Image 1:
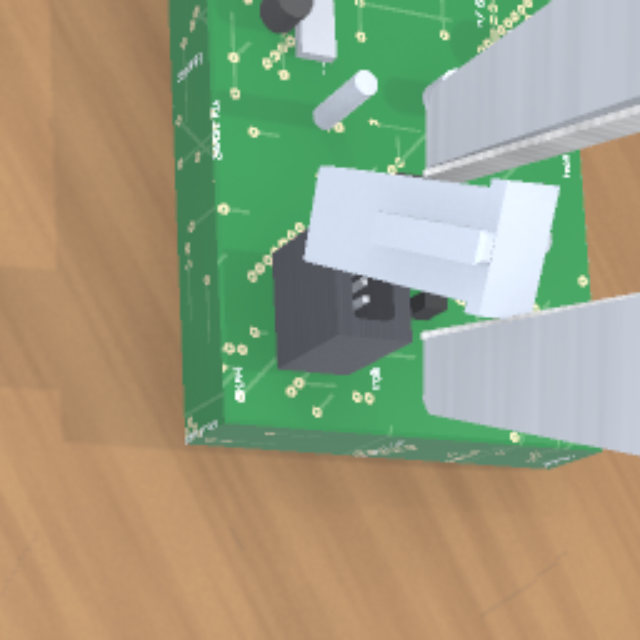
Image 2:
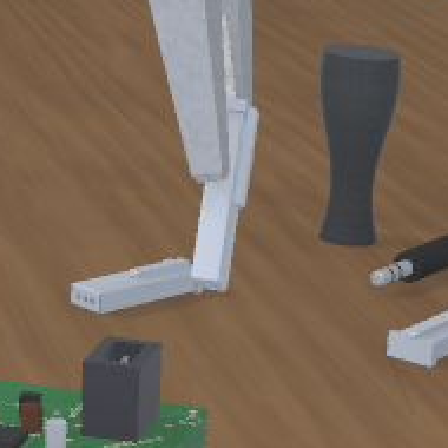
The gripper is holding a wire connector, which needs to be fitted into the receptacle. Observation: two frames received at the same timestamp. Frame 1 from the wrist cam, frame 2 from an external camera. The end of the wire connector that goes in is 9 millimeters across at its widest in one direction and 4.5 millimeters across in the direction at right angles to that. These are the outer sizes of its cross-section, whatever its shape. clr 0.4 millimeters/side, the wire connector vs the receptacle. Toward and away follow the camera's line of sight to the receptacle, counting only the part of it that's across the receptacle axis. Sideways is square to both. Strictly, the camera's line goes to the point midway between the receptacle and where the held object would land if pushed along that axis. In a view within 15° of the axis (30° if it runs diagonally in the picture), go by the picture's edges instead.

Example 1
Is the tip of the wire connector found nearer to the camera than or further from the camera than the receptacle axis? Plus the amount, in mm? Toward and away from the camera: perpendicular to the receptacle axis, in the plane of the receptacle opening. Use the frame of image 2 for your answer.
Nearer, 3.3 mm
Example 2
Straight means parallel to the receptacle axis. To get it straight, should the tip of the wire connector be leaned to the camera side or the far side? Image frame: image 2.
Lean it 27° to the far side.
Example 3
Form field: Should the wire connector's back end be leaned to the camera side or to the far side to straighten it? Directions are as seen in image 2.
The back end should be leaned 27° to the camera side.
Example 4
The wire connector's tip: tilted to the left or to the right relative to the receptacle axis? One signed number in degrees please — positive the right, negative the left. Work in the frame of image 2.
-6
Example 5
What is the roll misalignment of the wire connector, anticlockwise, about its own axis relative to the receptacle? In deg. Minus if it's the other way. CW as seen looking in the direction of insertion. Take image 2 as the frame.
2
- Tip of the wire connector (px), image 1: (330, 215)
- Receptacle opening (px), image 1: (372, 276)
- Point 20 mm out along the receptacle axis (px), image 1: (490, 204)
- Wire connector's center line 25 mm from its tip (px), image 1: (484, 245)
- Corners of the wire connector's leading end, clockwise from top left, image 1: (318, 164), (358, 169), (341, 264), (301, 260)
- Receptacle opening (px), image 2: (123, 351)
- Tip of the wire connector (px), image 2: (208, 285)
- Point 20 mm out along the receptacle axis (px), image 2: (127, 233)
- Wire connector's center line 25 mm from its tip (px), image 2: (231, 134)
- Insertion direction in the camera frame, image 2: [-0.11, 0.92, 0.38]
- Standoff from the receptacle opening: 13.3 mm
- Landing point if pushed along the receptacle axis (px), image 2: (204, 362)
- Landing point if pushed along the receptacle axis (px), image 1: (262, 263)
